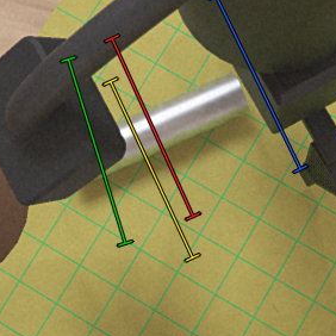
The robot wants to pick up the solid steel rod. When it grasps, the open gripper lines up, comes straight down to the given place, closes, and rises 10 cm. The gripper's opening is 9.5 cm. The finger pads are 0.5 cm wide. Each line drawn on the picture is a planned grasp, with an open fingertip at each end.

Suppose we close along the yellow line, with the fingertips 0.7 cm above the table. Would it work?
Yes.
